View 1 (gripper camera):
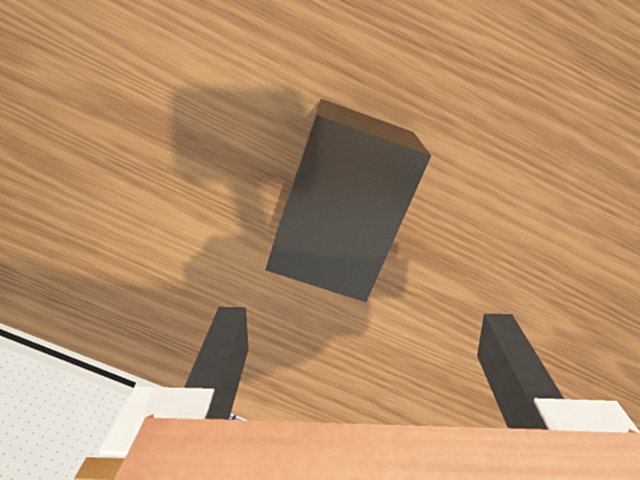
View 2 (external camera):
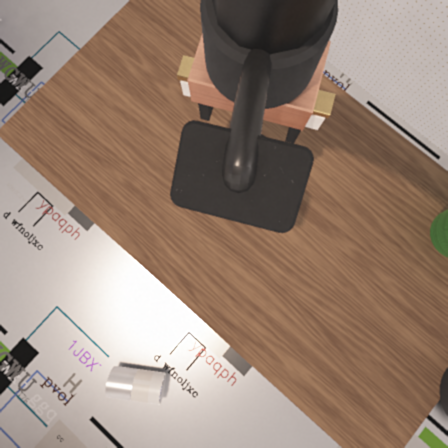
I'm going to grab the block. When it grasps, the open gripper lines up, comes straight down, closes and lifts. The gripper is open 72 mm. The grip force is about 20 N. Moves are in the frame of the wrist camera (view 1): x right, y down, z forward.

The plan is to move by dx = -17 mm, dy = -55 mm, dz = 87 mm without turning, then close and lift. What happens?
A finger hits the block on the way in.
